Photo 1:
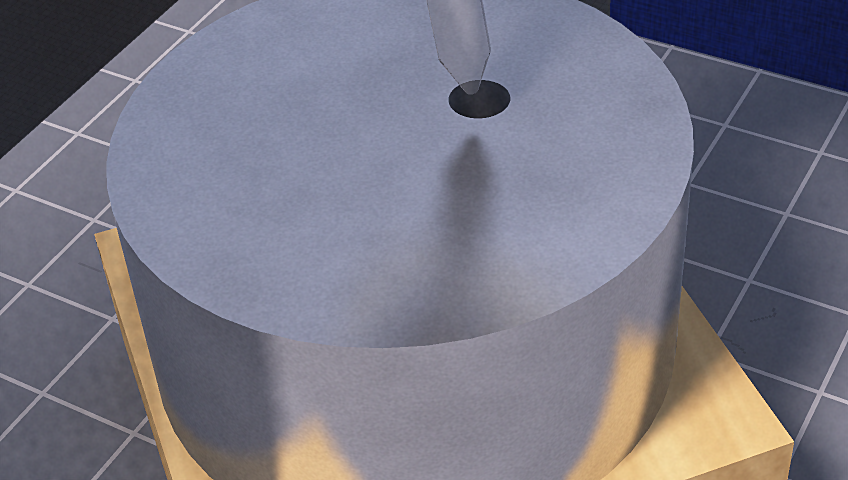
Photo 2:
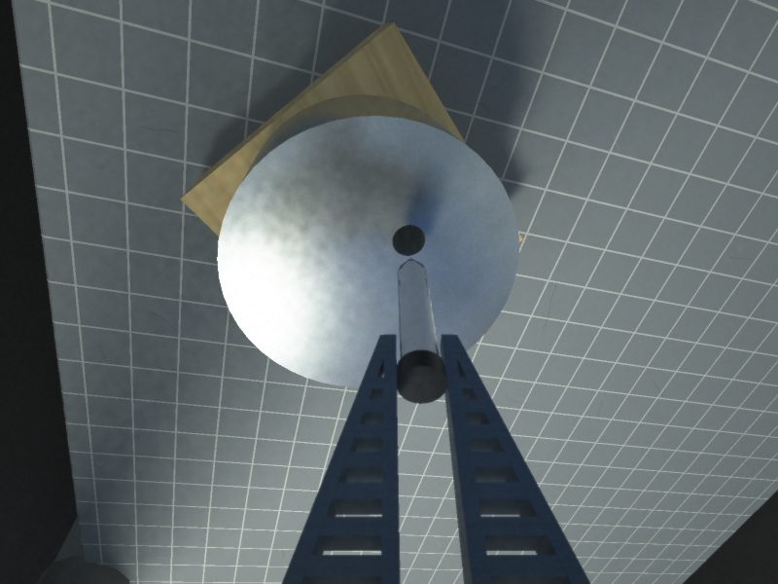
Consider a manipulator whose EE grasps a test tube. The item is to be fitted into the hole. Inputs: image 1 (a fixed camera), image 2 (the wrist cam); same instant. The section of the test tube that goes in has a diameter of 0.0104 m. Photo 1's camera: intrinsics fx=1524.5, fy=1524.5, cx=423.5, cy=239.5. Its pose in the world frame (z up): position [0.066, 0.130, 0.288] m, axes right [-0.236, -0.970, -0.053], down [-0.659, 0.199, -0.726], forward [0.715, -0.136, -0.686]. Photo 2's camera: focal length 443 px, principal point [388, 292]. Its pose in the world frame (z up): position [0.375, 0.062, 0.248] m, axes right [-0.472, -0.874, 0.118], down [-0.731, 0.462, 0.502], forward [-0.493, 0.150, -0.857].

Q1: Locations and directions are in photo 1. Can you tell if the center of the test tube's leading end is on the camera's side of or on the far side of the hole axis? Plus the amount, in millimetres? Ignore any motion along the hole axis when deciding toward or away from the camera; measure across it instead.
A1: camera's side, 5.3 mm
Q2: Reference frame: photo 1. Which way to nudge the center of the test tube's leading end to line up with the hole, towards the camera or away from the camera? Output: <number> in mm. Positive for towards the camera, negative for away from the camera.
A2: -5.3
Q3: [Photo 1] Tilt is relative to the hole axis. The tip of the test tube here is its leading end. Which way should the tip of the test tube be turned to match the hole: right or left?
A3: Left
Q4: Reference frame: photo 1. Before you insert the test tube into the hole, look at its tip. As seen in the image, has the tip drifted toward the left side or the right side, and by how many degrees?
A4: The right side, 7 degrees
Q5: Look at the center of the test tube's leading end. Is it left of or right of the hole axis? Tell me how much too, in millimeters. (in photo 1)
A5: left, 1.5 mm
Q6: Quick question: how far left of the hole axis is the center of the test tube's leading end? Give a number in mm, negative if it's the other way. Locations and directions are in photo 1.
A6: 1.5
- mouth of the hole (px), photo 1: [479, 98]
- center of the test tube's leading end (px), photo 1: [471, 90]
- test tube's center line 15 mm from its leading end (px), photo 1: [459, 28]
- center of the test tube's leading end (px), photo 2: [410, 261]
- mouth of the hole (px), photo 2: [408, 240]
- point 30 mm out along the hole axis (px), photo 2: [423, 278]
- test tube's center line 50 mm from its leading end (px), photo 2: [418, 346]
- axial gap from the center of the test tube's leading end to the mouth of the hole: 6.3 mm
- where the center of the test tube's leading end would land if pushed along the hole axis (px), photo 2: [408, 253]
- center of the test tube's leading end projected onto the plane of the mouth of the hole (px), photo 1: [472, 115]
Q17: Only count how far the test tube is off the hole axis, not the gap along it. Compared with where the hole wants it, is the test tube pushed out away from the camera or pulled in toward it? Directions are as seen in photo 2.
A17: Pushed out
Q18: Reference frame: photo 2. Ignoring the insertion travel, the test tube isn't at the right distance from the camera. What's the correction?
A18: Bring it closer to the camera.
